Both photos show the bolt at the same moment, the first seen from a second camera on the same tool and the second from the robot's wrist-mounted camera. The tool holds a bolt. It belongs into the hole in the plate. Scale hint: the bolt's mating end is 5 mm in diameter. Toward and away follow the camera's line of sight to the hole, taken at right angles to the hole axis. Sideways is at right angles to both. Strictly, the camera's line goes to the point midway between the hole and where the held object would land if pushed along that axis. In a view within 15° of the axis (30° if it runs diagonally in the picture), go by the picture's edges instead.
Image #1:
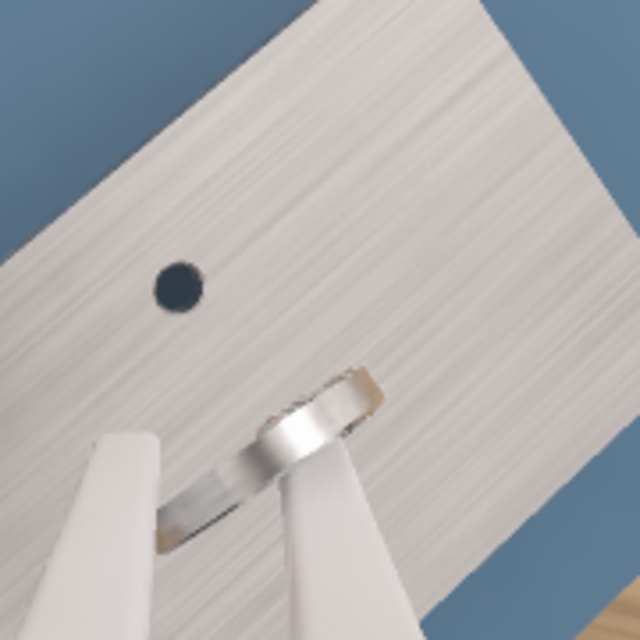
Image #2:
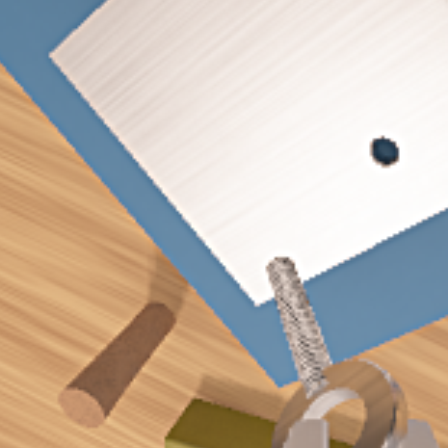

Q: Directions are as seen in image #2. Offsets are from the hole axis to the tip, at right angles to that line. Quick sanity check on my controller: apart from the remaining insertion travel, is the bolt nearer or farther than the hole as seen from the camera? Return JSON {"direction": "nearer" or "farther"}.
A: {"direction": "nearer"}
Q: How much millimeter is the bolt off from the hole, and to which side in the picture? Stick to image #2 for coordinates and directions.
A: 3 mm to the left
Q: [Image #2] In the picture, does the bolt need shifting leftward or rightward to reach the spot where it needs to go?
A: It needs shifting rightward.
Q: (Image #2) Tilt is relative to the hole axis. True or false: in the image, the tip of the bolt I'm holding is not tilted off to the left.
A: False
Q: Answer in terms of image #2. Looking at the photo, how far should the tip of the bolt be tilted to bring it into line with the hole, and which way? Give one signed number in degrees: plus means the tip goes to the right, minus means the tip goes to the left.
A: 30°
